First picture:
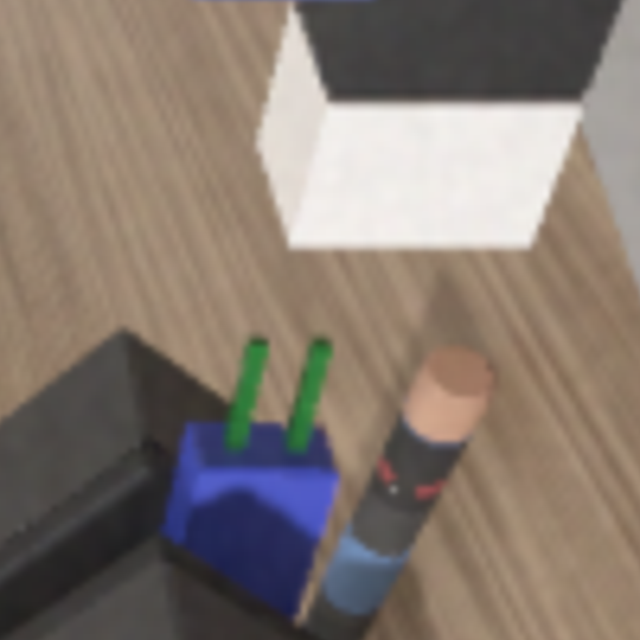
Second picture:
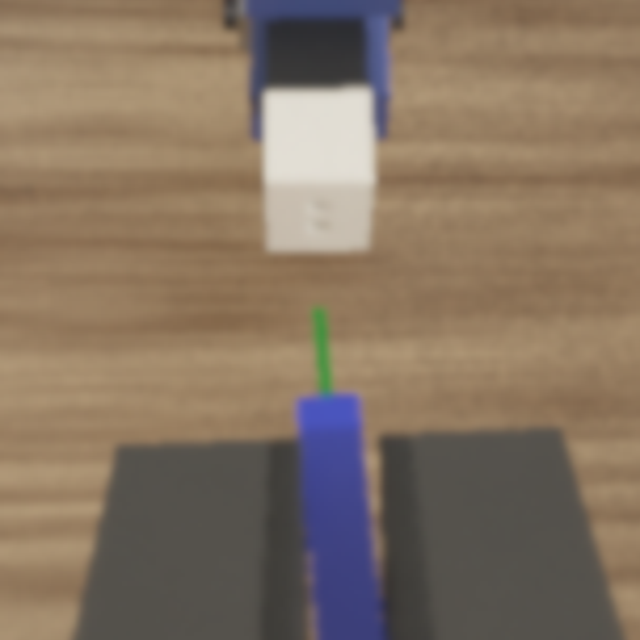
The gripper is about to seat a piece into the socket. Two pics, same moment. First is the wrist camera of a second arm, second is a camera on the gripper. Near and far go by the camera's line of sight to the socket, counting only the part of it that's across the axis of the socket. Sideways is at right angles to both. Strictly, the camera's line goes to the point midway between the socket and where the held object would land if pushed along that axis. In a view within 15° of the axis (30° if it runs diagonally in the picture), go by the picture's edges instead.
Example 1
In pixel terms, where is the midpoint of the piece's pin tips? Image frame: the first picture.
(290, 341)

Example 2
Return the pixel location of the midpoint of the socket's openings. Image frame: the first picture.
(390, 192)

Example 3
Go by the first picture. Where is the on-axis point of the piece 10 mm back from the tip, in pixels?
(255, 476)

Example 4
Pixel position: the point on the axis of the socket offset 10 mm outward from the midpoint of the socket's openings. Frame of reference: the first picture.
(345, 337)

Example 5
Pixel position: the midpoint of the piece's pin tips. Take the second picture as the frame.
(319, 319)

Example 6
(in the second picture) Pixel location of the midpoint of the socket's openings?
(318, 217)

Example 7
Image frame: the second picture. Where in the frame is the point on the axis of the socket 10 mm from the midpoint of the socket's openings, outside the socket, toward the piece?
(320, 329)

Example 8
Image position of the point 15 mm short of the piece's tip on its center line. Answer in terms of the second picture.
(337, 511)

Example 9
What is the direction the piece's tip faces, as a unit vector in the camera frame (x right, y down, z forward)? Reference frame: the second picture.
[-0.10, -0.85, 0.52]

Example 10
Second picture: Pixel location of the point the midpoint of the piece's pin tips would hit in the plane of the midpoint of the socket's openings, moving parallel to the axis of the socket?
(317, 201)

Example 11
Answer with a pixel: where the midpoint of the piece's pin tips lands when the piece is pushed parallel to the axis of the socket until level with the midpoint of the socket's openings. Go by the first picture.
(333, 190)

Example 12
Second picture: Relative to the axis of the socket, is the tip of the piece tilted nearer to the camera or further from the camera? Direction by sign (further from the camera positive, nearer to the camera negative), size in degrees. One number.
0

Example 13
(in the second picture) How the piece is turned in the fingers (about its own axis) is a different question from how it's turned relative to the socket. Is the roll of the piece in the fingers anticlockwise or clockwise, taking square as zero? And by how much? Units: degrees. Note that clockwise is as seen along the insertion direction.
0 degrees

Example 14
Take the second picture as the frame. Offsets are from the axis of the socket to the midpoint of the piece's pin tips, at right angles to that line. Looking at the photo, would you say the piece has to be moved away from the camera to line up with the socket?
Yes

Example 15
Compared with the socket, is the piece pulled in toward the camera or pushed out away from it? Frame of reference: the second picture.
Pulled in

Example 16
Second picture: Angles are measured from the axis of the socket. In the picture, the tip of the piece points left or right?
left

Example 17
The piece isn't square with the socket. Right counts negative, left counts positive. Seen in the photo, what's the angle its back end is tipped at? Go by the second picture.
-4°

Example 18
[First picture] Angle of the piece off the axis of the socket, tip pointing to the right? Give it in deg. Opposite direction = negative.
-1
